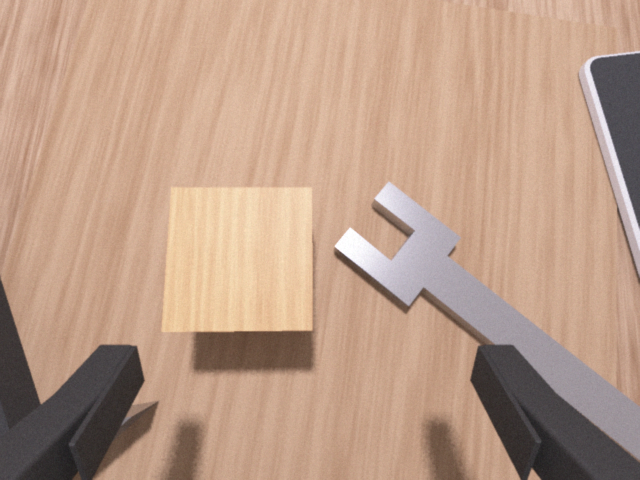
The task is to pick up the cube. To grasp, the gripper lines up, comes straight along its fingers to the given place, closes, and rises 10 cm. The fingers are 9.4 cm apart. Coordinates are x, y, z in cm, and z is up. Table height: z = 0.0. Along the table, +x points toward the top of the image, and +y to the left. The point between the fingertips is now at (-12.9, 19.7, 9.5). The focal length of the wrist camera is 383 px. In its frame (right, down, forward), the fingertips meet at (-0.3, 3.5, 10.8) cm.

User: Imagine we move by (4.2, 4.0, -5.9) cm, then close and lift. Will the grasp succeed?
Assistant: Yes

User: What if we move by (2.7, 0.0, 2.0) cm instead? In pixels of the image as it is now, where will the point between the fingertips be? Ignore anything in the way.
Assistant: (309, 259)

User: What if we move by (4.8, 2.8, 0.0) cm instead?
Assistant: (217, 199)

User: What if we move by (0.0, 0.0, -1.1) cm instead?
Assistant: (309, 358)

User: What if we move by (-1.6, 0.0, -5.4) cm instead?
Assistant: (309, 386)
